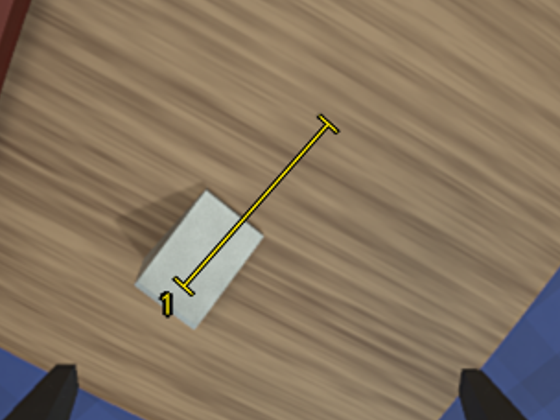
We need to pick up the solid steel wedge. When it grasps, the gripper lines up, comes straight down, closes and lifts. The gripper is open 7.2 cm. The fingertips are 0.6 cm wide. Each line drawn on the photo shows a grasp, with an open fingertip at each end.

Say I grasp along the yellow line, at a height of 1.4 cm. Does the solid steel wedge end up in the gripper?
No
